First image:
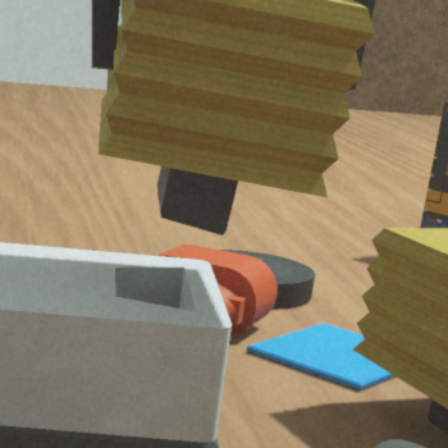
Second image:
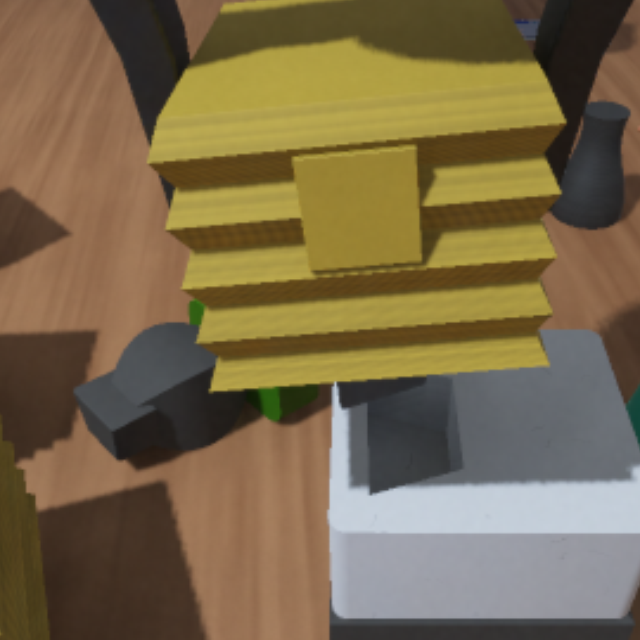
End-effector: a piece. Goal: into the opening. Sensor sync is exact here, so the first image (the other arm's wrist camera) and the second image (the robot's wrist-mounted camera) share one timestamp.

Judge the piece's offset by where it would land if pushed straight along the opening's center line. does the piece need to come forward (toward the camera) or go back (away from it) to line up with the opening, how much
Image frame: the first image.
forward, 1.6 mm
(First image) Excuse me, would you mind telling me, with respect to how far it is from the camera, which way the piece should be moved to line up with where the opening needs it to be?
Nearer the camera
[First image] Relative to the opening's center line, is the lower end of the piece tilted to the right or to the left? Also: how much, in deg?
left, 6°
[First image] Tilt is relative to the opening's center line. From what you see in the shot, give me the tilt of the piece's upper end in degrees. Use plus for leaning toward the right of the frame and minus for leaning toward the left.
6°
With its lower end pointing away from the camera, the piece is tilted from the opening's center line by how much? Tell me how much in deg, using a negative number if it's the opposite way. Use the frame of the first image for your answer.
4
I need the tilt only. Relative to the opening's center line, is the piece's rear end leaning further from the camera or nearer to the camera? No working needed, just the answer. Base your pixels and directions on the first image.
nearer
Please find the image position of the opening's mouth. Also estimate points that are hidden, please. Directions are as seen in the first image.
(152, 284)
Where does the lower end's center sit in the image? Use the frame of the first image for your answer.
(187, 209)
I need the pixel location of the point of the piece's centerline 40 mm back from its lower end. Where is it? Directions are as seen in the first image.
(230, 22)
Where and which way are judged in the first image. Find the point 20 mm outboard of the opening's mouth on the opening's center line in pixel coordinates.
(162, 196)
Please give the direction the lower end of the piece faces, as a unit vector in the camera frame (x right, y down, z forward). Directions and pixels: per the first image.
[-0.18, 0.89, 0.41]
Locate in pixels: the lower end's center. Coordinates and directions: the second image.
(382, 350)
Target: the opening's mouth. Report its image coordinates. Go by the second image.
(412, 420)
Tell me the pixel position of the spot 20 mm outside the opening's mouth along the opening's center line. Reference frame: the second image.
(418, 333)
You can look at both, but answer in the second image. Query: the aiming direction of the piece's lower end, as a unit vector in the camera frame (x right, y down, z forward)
[0.09, 0.75, 0.65]
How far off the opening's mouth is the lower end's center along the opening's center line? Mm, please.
17.3 mm
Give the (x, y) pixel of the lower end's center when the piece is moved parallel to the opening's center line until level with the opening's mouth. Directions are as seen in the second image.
(381, 425)
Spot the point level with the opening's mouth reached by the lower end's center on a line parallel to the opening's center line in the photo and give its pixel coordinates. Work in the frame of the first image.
(178, 285)
